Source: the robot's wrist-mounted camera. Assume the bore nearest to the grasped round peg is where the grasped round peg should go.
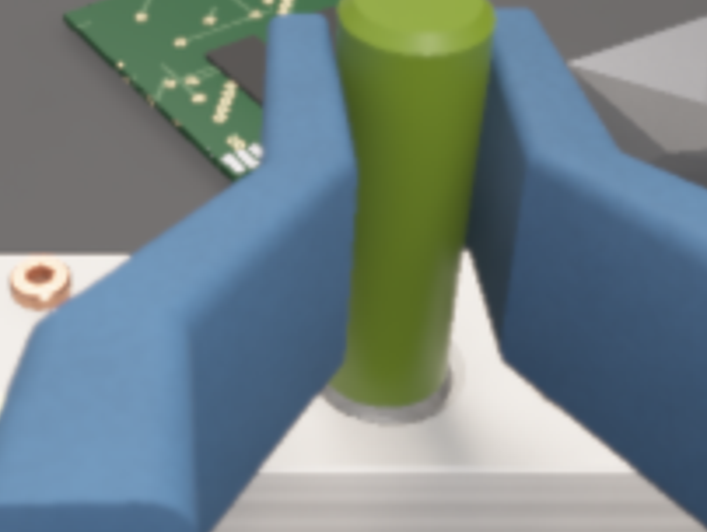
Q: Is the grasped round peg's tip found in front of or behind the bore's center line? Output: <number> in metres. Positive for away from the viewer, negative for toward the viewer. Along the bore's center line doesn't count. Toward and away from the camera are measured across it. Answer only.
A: -0.0022
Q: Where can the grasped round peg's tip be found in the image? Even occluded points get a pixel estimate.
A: [380, 368]
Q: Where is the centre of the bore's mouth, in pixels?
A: [384, 364]
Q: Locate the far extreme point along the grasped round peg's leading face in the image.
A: [384, 332]
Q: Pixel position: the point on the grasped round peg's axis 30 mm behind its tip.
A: [407, 104]
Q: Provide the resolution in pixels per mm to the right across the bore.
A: 10.6
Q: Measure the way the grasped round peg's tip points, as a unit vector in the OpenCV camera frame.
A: [0.02, 0.80, 0.60]
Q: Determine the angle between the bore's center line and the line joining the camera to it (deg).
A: 44°
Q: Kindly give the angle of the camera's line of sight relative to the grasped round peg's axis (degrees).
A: 45°
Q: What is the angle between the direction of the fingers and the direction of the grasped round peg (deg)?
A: 89°
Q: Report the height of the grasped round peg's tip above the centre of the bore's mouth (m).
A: 0.0016 m
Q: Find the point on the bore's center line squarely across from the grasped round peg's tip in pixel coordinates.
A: [385, 352]
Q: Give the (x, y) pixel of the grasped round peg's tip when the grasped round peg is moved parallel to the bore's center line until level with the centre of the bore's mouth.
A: [379, 380]
